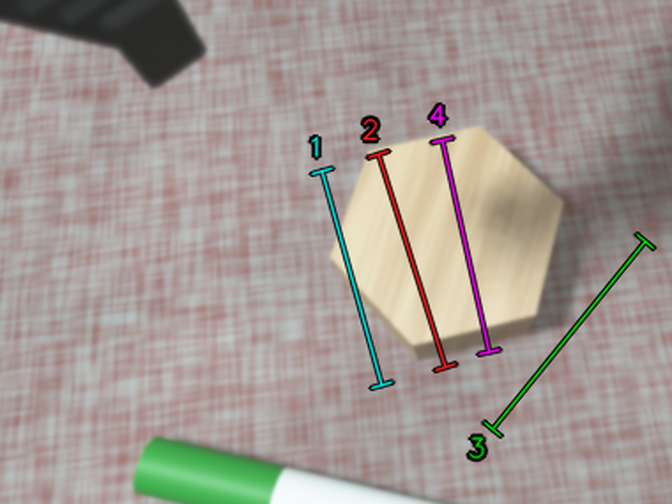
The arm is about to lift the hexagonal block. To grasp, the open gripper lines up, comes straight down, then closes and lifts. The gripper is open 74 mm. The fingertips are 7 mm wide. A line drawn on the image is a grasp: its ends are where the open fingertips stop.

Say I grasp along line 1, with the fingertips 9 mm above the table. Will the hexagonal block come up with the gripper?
No
